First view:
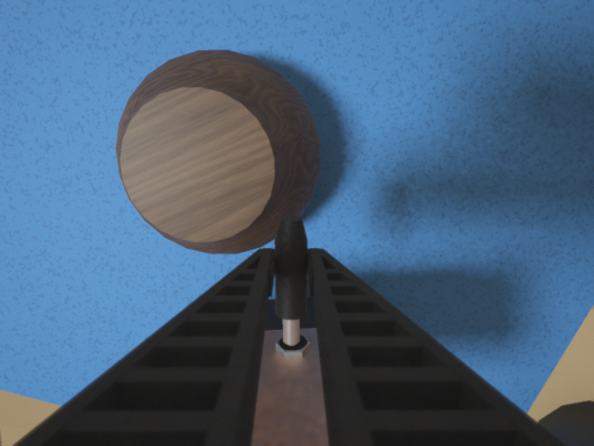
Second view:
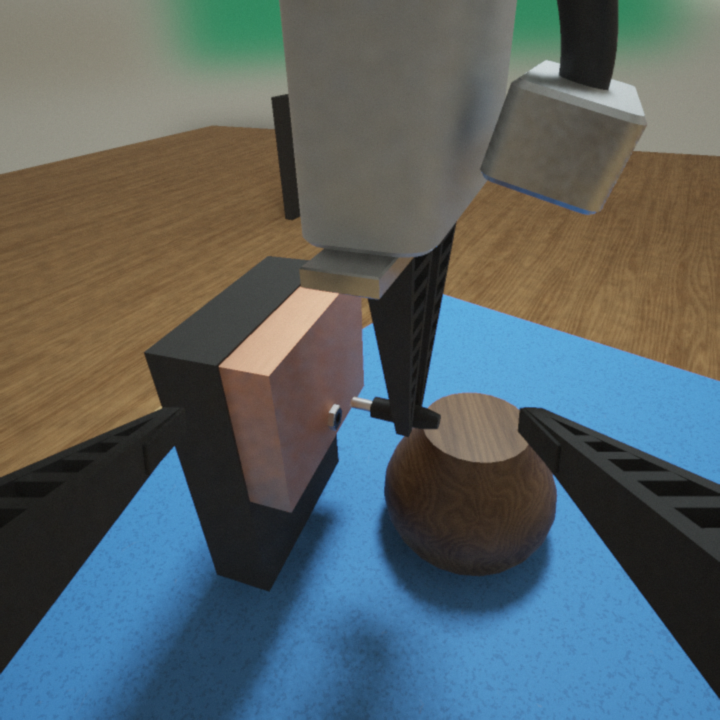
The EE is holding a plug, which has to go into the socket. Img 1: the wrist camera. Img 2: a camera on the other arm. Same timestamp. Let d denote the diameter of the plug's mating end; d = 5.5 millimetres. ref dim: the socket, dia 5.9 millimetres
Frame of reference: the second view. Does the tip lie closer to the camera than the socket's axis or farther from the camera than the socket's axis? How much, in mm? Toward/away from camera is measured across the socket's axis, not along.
7.6 mm closer
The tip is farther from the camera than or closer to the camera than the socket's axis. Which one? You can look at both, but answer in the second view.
closer
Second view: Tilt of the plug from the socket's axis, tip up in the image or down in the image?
up
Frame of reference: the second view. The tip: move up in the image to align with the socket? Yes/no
no
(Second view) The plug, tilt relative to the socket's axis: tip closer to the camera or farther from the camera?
farther
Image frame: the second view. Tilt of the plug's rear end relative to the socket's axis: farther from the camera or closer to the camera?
closer
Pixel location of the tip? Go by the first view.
(291, 342)
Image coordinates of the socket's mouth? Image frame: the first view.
(292, 342)
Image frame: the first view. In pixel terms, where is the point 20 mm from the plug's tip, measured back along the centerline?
(291, 286)
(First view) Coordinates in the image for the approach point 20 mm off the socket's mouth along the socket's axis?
(290, 292)
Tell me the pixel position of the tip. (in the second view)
(351, 402)
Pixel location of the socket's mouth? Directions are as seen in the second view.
(338, 418)
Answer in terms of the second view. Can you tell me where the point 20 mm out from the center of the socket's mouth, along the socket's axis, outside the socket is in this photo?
(376, 426)
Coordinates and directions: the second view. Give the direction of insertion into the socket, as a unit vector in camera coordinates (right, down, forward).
[-0.94, -0.16, 0.30]
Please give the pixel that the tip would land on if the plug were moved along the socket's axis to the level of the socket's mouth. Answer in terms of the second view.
(336, 399)
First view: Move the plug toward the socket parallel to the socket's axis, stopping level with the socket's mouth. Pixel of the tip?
(292, 362)
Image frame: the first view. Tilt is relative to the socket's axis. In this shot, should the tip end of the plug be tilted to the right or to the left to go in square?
It should be tilted to the right.
